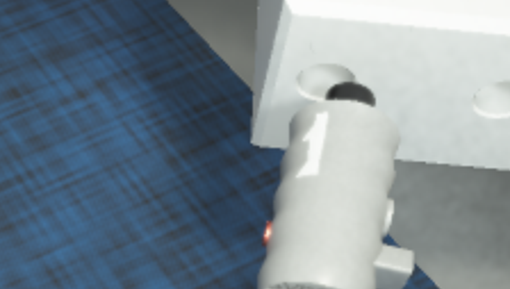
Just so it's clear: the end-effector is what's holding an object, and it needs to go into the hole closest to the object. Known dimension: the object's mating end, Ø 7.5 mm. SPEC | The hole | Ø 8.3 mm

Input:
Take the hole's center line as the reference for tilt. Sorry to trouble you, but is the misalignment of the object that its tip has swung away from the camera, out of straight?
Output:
Yes
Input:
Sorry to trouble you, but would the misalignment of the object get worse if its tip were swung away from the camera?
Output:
Yes
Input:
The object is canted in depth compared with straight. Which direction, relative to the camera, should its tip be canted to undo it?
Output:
Toward the camera
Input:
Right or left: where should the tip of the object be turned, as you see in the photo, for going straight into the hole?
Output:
left
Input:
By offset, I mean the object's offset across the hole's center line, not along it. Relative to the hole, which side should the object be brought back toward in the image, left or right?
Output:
Left
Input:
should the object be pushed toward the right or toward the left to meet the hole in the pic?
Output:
toward the left
